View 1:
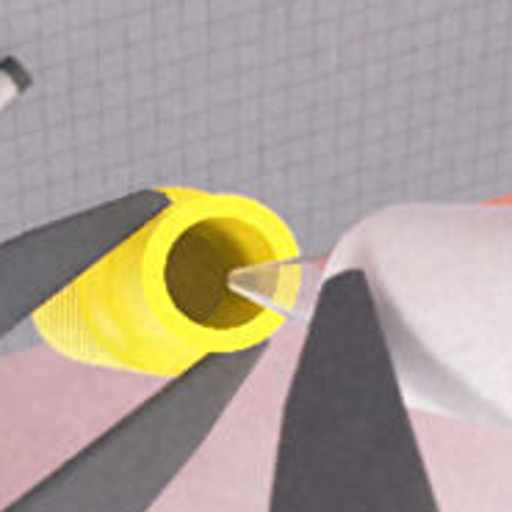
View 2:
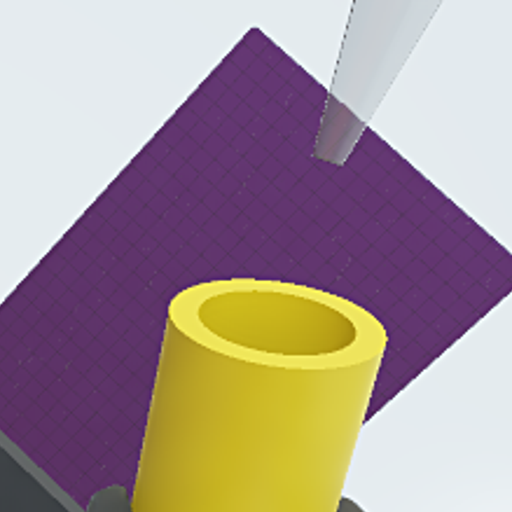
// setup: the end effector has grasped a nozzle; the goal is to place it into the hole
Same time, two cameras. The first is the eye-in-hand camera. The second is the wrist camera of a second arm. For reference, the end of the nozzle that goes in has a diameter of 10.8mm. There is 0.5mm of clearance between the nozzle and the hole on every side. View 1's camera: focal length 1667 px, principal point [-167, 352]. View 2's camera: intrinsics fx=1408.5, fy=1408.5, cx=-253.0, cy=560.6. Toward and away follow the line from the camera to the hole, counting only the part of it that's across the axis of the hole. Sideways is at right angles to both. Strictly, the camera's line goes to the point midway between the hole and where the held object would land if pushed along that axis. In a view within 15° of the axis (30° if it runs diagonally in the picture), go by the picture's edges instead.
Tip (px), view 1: [238, 279]
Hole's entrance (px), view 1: [221, 273]
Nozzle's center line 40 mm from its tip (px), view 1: [487, 313]
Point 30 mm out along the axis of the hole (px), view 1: [286, 261]
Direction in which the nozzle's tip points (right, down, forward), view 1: [-0.21, -0.10, 0.97]
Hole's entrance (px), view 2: [276, 321]
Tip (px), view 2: [327, 160]
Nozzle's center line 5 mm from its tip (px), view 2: [357, 89]
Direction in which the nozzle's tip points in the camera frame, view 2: [-0.25, 0.87, 0.43]
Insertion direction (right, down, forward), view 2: [-0.01, 0.82, 0.57]
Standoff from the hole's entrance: 13 mm
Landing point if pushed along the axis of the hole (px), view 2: [285, 328]
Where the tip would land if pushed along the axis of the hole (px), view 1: [213, 283]
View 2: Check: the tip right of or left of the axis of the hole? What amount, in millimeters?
Right, 1 mm
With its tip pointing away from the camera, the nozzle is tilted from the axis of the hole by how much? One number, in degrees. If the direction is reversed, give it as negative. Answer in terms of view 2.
-13
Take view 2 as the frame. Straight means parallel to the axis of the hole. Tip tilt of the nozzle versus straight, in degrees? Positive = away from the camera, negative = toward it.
-13°
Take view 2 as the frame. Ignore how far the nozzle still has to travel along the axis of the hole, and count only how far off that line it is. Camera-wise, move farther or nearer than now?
Farther
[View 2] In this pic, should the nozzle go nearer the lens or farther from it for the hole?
Farther
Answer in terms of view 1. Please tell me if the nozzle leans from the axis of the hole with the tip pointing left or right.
Left
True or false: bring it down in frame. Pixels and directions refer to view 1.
False
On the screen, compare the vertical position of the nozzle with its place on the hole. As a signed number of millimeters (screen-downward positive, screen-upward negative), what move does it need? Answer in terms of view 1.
-1 mm
